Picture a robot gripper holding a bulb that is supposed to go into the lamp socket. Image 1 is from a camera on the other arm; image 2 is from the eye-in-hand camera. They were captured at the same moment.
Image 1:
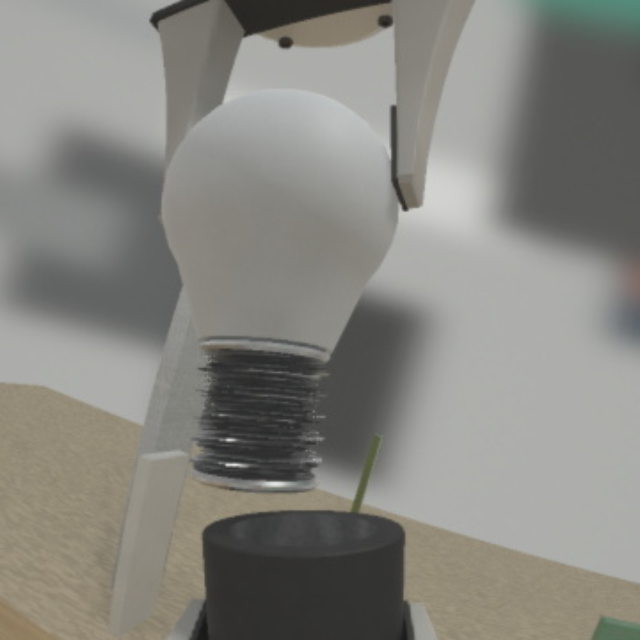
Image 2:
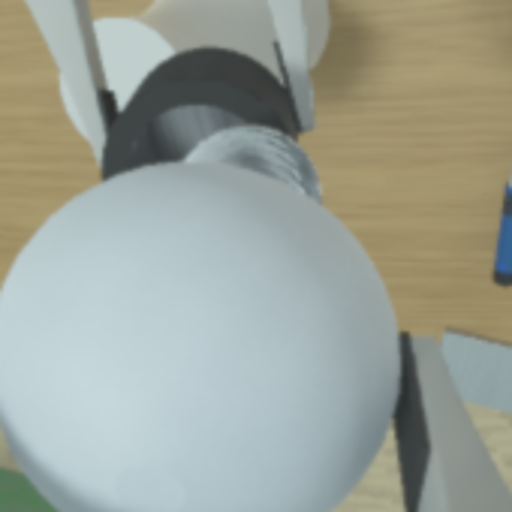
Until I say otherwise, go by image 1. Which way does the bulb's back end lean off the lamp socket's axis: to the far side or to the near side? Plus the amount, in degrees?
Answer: 1 degree to the near side
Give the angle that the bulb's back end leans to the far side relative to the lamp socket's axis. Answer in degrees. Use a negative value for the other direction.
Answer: -1
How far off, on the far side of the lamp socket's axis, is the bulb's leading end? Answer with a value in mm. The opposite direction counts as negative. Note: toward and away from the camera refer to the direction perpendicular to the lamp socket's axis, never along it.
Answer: 3.8
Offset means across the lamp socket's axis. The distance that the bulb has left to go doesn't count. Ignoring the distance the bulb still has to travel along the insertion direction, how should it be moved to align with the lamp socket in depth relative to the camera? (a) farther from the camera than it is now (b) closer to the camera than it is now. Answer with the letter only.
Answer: b
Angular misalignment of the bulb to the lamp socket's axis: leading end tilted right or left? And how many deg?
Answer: 5 degrees left
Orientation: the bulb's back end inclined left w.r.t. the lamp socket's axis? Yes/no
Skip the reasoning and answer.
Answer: No
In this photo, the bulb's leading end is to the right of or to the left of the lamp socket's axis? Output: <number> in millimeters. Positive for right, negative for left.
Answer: -9.2
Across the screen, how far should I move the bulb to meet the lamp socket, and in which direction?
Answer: 9.2 mm to the right
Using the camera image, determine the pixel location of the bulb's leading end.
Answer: (254, 482)
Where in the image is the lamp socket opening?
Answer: (303, 527)
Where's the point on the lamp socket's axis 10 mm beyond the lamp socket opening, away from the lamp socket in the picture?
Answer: (302, 474)
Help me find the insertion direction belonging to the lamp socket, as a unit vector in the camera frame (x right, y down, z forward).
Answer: [0.01, 1.00, -0.02]
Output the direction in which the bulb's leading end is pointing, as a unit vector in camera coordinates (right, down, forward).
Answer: [-0.08, 1.00, -0.01]
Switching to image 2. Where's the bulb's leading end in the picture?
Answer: (250, 190)
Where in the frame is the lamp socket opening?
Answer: (199, 175)
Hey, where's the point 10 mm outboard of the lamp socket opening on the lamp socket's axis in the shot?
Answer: (194, 194)
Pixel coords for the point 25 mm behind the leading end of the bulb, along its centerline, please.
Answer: (231, 251)
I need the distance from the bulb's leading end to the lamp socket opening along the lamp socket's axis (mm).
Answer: 8.2
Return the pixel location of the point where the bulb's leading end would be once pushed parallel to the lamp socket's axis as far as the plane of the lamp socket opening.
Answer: (252, 174)
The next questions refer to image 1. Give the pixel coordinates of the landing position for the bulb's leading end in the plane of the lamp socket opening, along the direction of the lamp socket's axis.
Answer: (255, 524)
